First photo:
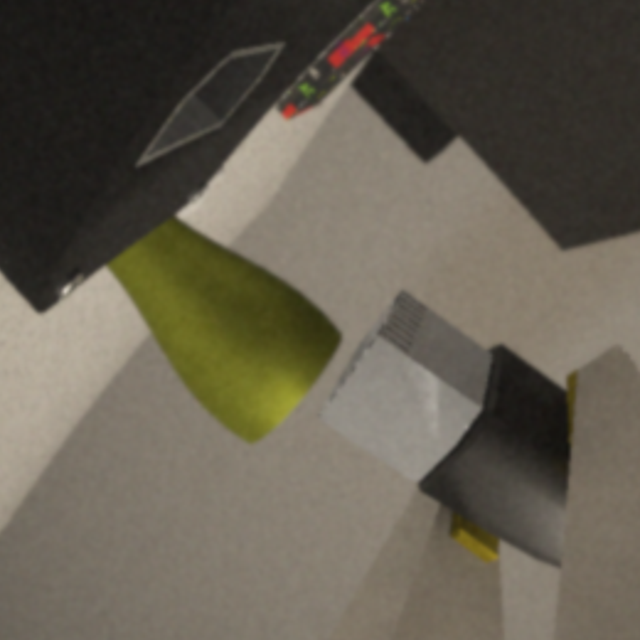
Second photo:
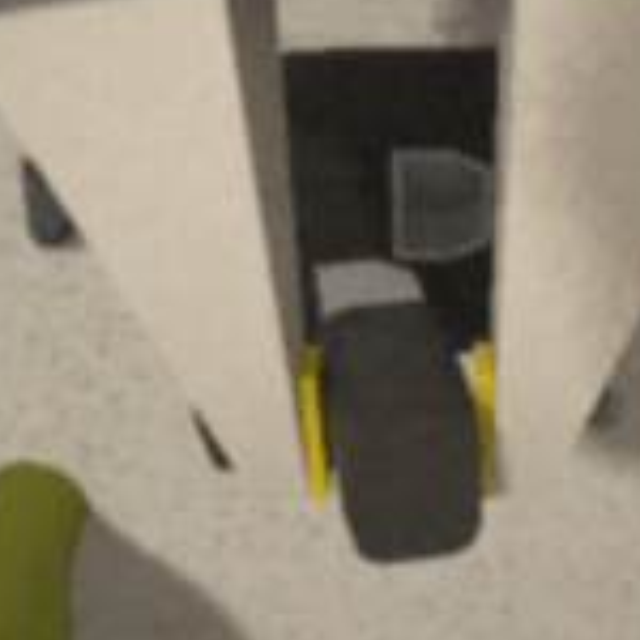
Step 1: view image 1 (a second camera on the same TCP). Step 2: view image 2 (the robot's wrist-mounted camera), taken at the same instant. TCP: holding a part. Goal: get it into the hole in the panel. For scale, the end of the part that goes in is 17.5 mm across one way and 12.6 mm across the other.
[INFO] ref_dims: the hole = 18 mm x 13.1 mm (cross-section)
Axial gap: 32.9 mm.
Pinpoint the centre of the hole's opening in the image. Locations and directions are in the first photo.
x=219, y=96

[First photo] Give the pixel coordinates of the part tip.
x=363, y=345

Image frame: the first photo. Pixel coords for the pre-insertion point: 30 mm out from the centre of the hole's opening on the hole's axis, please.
x=401, y=281

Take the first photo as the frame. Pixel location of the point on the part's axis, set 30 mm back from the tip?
x=550, y=472

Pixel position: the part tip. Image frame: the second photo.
x=368, y=316

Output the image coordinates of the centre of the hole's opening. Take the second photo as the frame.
x=442, y=206

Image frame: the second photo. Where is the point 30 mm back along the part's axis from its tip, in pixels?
x=402, y=444

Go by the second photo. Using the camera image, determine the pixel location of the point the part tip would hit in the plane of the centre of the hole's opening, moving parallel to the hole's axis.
x=379, y=206

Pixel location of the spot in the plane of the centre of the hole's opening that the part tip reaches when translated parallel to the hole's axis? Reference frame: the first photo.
x=172, y=157

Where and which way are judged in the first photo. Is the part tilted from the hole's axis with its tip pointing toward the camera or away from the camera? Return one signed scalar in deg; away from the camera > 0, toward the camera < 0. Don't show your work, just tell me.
8

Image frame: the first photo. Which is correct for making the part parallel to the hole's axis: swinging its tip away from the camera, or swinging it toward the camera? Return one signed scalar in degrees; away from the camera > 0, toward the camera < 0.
-8

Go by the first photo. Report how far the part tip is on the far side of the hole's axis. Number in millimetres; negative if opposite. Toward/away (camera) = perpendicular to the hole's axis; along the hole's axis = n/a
4.9

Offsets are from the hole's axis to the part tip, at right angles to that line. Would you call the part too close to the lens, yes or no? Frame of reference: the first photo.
No

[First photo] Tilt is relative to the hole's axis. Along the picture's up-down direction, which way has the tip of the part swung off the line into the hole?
Downward

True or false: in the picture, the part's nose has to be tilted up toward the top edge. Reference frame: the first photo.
True

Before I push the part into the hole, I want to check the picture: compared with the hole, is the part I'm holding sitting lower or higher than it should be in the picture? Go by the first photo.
lower

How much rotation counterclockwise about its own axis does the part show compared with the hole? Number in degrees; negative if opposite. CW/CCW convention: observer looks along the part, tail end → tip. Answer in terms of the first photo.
1

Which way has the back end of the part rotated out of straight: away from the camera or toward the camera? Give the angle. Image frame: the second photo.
Toward the camera, 4°

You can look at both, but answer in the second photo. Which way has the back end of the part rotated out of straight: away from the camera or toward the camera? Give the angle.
Toward the camera, 4°
